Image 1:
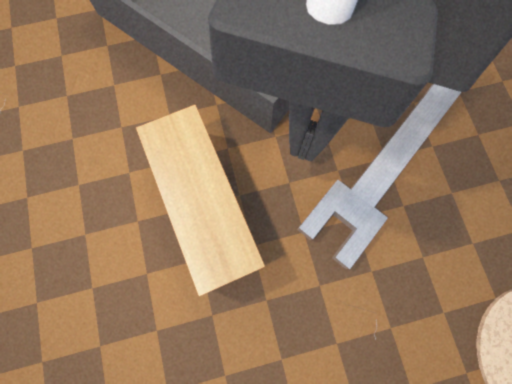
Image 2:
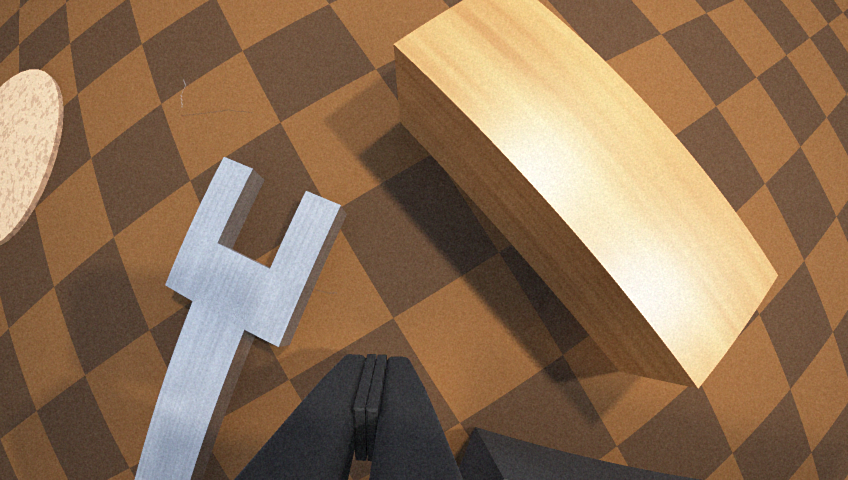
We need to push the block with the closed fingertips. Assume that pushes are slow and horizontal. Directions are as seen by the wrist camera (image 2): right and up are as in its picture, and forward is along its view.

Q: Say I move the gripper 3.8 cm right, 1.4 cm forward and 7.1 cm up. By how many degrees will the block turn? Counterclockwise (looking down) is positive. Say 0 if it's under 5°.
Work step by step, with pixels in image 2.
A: The push goes from (377, 377) to (512, 121).
In image 2, it goes mostly up.
The center of mass is at (579, 186). Projected to the push's height, it's at (588, 178).
The push's line passes left of the center of mass.
Pushing up, left of the center of mass, turns it clockwise.
Answer: -23

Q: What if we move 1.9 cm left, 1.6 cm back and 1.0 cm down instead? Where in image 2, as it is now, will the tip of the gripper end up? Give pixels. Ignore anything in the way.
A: (291, 431)

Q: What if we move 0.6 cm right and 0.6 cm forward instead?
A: (403, 371)

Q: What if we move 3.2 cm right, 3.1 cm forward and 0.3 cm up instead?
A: (484, 338)
